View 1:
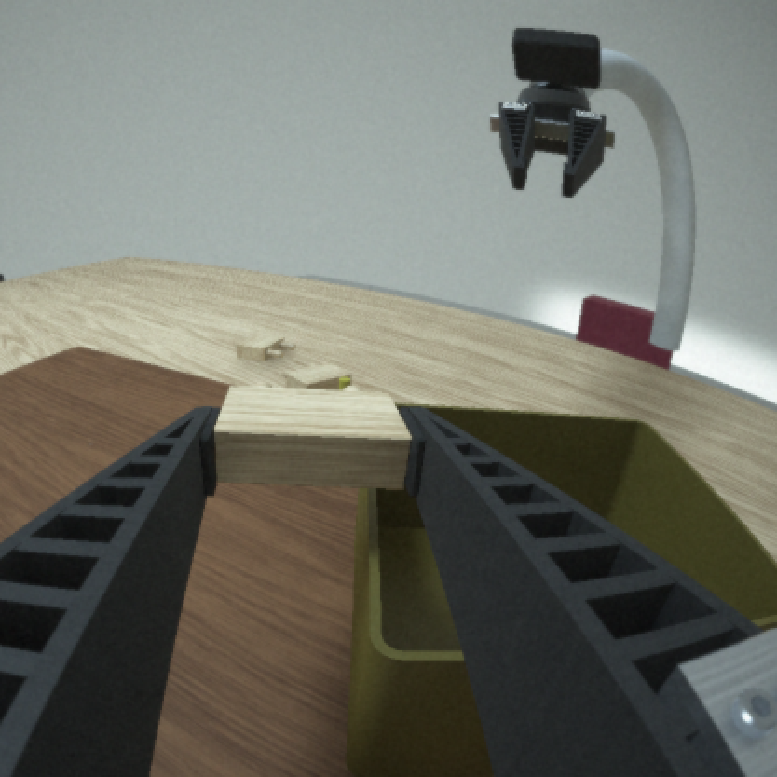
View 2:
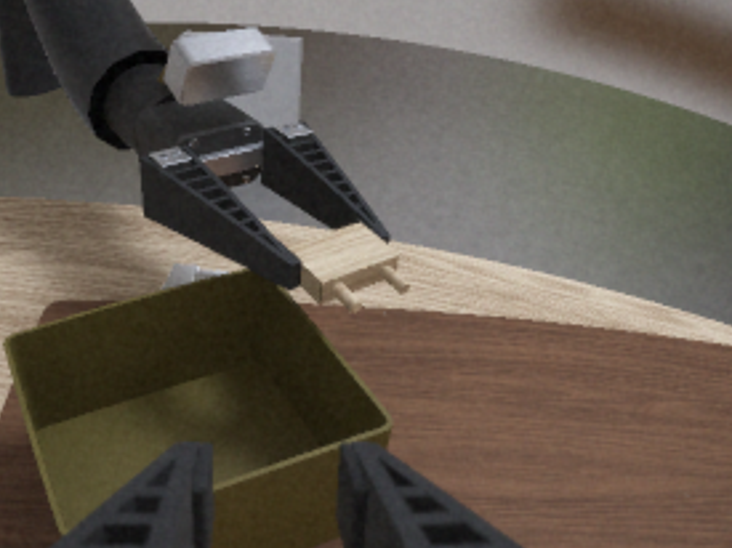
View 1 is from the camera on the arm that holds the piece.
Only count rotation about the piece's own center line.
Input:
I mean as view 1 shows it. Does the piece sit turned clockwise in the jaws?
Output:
Yes
